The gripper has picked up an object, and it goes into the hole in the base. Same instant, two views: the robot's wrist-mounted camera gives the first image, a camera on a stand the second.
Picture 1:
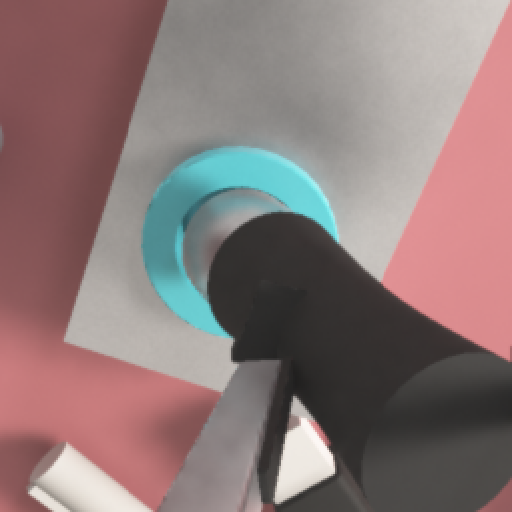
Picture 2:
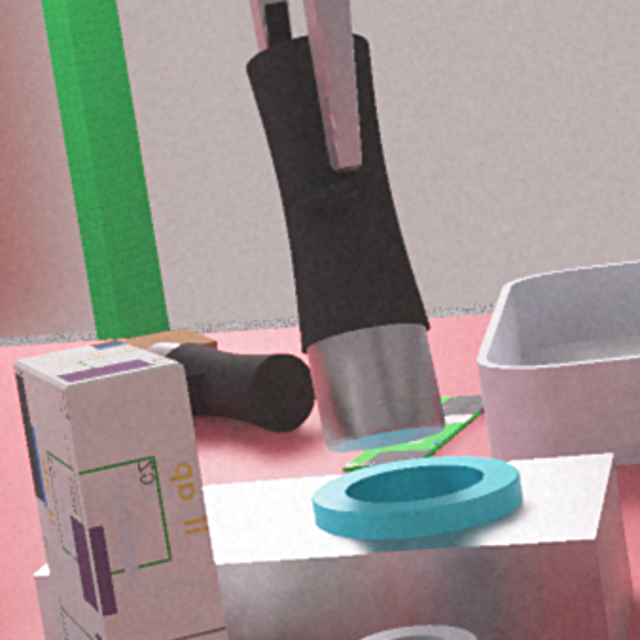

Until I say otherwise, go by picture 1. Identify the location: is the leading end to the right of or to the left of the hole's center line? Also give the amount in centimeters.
Left, 0.05 cm

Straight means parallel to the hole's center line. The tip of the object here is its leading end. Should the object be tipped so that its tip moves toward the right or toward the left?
Its tip should move toward the right.

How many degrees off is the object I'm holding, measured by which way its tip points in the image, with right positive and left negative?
-19.9°

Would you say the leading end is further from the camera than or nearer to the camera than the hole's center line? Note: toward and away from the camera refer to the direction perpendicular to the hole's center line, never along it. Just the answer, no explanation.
Nearer
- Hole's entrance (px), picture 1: (242, 251)
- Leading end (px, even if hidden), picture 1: (239, 247)
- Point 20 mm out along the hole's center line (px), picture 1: (241, 286)
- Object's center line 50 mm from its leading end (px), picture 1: (352, 352)
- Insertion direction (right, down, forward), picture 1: [-0.14, -0.48, 0.87]
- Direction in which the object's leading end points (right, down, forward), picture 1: [-0.47, -0.45, 0.76]
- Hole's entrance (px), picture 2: (413, 483)
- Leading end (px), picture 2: (386, 439)
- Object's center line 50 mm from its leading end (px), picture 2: (335, 191)
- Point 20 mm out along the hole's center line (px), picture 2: (398, 380)
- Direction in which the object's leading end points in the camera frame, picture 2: [0.16, 0.95, -0.27]
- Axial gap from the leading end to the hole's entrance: 0.92 cm
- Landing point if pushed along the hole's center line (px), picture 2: (393, 486)
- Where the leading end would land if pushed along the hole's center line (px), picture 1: (240, 232)

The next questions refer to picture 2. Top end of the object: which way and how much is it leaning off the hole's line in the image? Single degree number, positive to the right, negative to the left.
-3.0°
